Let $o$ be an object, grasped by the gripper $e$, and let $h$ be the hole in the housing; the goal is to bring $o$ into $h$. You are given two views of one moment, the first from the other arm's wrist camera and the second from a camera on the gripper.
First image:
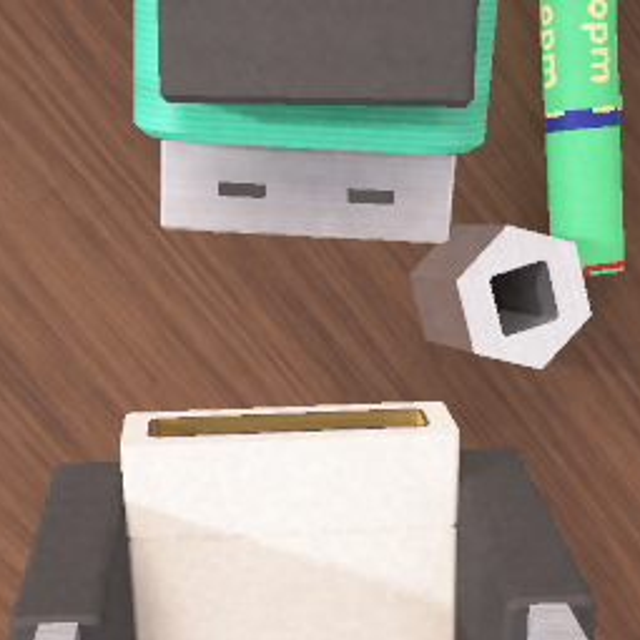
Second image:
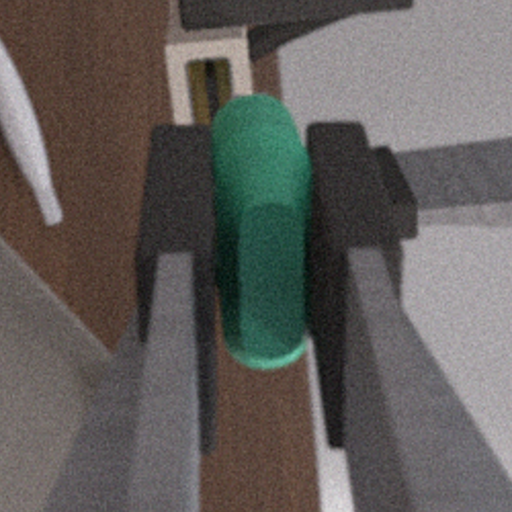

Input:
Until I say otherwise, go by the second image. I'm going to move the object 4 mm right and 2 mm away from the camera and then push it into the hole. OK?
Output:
Not yet. That move goes the wrong way. Tilt the object's tail end 3° left and 4° away from the camera, pivoting on its leading end. Twist it 5° counterclockwise, as seen from its tail end. Shift the object 4 mm left and 2 mm away from the camera. Then push it straight in.
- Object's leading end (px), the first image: (305, 230)
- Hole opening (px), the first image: (288, 423)
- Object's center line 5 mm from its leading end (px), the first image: (308, 161)
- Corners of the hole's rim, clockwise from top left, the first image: (153, 420), (417, 409), (426, 426), (151, 437)
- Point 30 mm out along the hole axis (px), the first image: (276, 24)
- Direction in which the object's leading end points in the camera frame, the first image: [-0.05, 0.90, 0.43]
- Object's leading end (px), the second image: (249, 182)
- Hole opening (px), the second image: (217, 142)
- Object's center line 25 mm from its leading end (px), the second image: (270, 277)
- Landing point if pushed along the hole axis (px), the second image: (245, 128)
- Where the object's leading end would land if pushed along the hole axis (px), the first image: (309, 435)
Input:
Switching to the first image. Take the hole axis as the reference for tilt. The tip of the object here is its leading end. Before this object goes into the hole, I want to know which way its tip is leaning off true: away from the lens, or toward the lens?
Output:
Away from the lens
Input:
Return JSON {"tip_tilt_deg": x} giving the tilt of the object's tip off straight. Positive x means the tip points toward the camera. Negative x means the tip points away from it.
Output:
{"tip_tilt_deg": -3}
